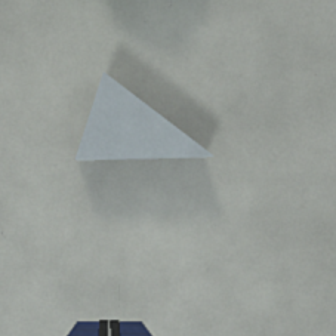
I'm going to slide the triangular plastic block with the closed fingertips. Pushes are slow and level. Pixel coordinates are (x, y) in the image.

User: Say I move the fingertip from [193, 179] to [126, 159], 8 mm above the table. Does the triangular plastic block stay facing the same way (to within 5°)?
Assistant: Yes.
